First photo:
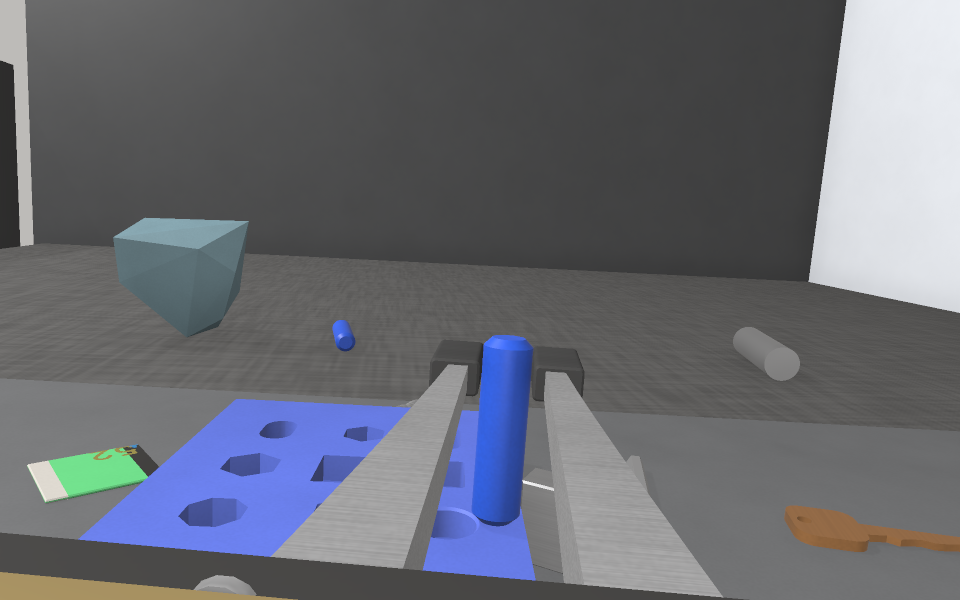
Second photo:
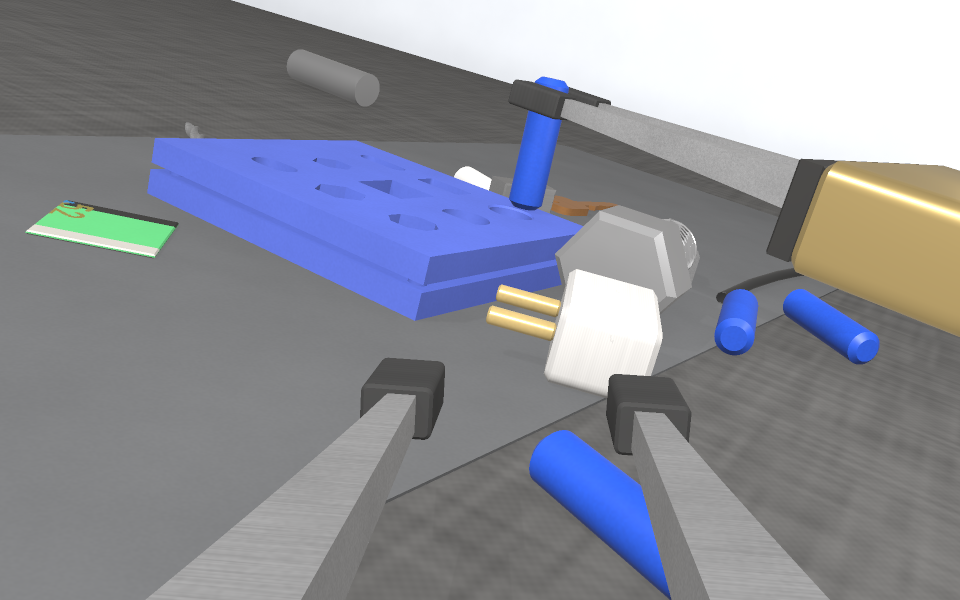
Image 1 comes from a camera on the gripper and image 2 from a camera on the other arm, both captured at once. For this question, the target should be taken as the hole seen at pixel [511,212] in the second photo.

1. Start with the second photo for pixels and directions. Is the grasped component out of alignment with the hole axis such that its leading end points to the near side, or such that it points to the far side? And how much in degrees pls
Near side, 2 degrees
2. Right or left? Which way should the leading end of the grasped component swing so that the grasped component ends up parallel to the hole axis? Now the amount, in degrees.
Left, 2 degrees
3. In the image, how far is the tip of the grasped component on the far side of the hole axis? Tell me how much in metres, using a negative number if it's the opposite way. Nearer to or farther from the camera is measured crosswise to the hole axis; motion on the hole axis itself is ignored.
0.011
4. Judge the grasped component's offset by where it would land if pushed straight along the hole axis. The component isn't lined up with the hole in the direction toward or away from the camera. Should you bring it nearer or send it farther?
Nearer
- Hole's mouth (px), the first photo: (445, 522)
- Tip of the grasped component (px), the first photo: (494, 519)
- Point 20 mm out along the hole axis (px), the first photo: (450, 435)
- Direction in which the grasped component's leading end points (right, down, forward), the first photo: [-0.07, 0.99, 0.10]
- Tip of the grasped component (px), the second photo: (524, 207)
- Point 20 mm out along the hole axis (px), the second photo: (527, 150)
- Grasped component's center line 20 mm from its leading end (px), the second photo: (538, 146)
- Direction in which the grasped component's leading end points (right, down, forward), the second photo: [-0.21, 0.94, 0.27]
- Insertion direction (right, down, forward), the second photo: [-0.24, 0.92, 0.30]
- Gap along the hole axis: 0.000 m
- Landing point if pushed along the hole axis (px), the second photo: (523, 208)
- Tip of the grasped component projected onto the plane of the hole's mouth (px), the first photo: (494, 520)
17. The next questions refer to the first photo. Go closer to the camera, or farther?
Closer.
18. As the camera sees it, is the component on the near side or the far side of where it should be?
the far side
